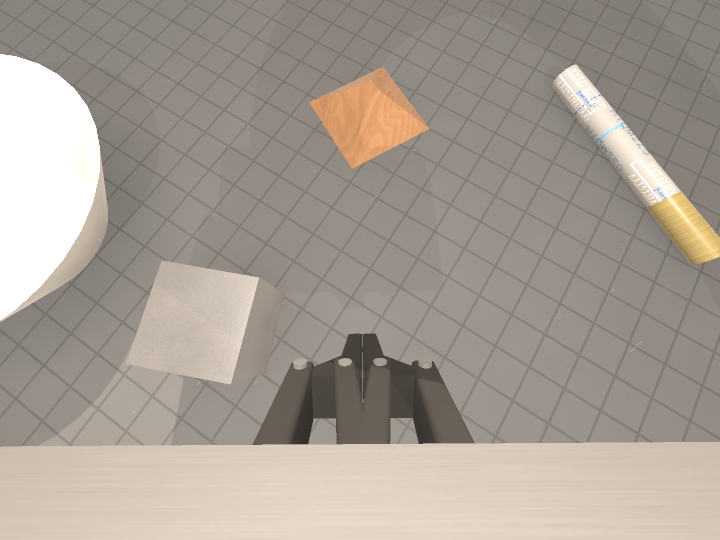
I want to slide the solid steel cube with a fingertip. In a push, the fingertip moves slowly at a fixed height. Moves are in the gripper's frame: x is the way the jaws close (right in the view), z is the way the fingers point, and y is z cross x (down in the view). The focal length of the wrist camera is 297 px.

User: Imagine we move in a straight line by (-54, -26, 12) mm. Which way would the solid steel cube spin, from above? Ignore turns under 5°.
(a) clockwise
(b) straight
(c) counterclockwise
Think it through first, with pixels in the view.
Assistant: The push goes from (362, 350) to (244, 288).
In the view, it goes mostly left.
The center of mass is at (219, 322). Projected to the push's height, it's at (205, 320).
The push's line passes above the center of mass.
Pushing left, above the center of mass, turns it counterclockwise.
Answer: c
